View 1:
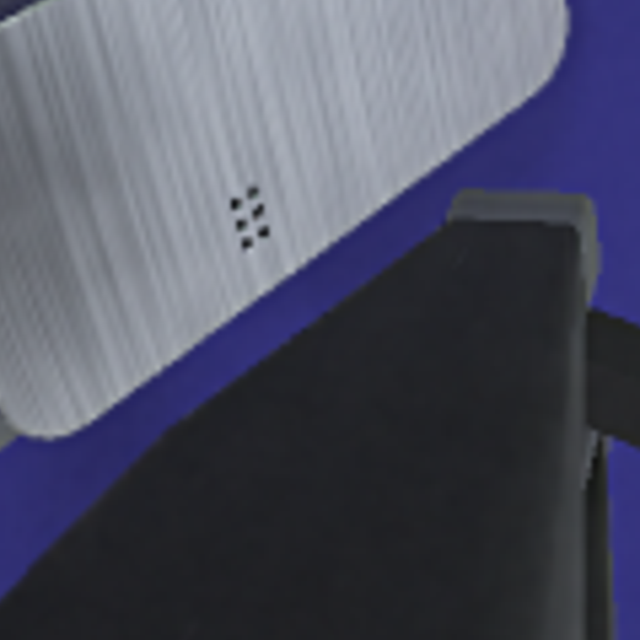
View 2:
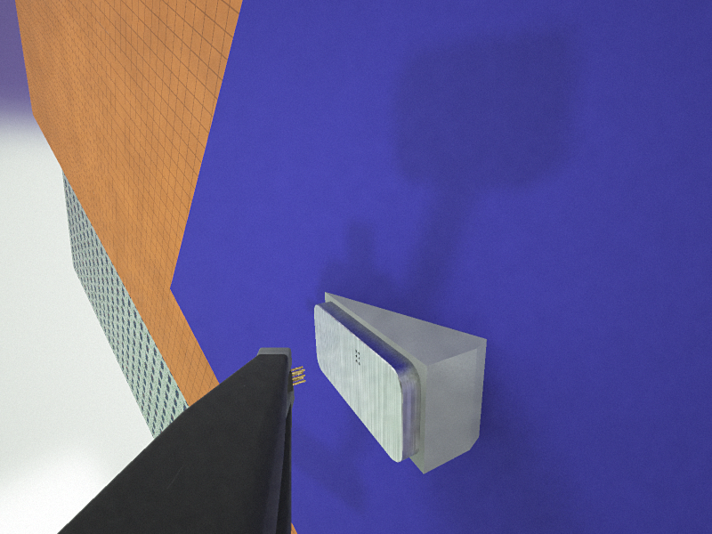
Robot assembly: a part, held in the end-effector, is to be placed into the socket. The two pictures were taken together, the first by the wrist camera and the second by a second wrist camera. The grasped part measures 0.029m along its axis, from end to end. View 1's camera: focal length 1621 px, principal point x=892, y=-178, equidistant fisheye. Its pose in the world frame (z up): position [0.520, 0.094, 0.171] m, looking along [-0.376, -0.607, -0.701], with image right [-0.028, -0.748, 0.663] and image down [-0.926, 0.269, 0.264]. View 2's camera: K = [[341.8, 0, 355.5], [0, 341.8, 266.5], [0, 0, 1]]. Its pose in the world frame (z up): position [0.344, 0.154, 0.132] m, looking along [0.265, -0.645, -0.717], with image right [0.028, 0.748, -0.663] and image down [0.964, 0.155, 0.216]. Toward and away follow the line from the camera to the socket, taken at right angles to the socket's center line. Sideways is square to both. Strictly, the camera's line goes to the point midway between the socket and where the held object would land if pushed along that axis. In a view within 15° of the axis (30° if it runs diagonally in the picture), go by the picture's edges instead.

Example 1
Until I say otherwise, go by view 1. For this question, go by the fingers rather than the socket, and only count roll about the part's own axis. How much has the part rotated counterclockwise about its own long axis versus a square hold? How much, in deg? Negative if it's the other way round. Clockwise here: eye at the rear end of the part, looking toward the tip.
4
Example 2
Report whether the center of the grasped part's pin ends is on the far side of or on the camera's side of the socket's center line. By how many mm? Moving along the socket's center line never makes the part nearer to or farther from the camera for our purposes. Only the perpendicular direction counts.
camera's side, 0.1 mm
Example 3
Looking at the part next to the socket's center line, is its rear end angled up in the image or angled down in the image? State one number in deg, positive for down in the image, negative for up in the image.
0
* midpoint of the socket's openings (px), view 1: x=250, y=218
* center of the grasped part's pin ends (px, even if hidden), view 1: x=427, y=298
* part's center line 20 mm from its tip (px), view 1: x=594, y=369
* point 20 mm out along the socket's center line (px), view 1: x=385, y=279
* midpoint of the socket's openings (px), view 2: x=357, y=357
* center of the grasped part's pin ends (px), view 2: x=303, y=373
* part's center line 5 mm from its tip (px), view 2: x=292, y=377
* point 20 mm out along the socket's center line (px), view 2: x=316, y=369
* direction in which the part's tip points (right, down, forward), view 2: [0.88, -0.14, 0.45]
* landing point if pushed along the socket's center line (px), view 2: x=357, y=357
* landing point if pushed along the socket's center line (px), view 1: x=249, y=217
